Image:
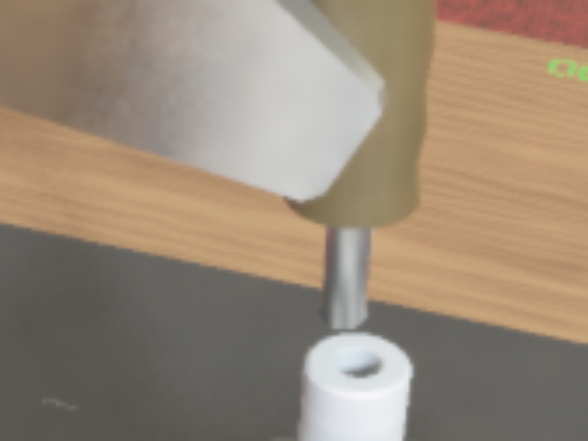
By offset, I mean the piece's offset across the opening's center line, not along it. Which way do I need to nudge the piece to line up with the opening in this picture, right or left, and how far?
Right, 1.6 mm
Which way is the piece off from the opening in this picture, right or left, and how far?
Left, 1.6 mm
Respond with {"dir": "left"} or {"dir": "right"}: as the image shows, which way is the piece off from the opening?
{"dir": "left"}
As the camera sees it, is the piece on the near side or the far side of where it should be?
the near side
